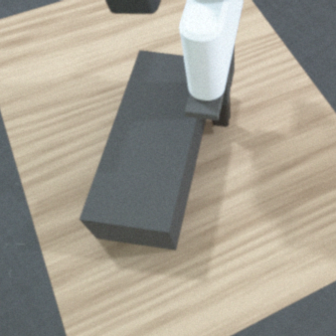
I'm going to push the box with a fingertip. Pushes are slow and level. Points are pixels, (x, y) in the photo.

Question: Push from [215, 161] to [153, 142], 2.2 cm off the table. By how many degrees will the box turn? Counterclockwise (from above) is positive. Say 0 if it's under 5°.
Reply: 0
